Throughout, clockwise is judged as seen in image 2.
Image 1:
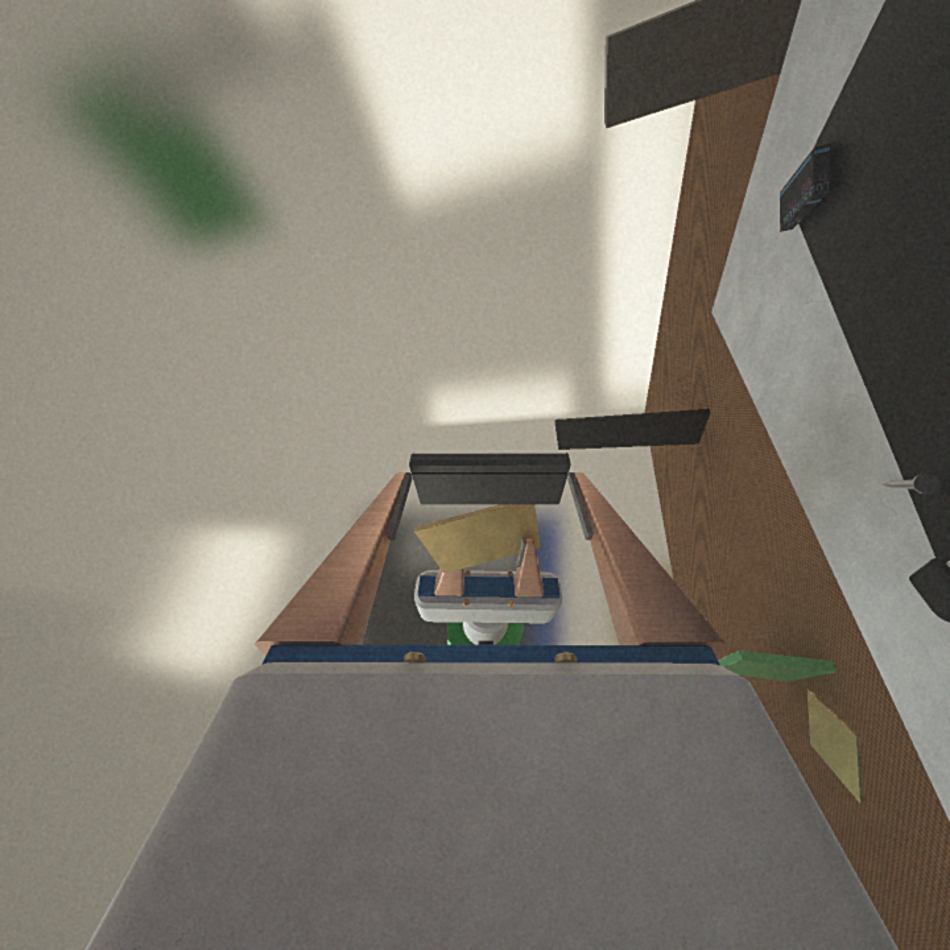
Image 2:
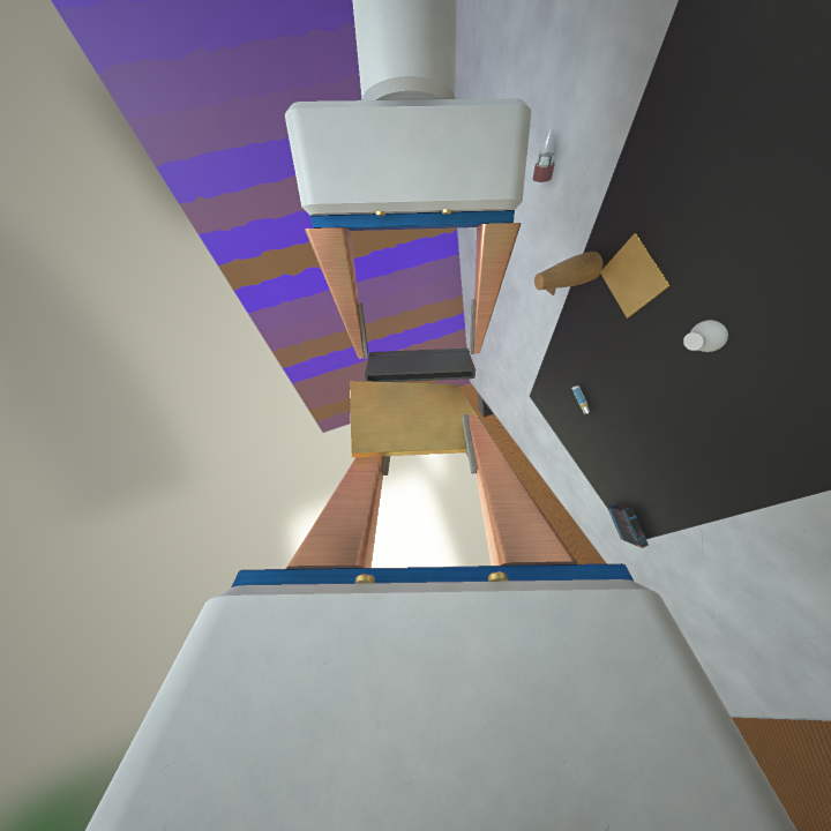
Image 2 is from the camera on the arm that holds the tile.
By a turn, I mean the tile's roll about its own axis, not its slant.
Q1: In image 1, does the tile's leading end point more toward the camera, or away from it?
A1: toward
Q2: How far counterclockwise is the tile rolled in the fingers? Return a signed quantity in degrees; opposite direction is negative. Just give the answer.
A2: -11.2
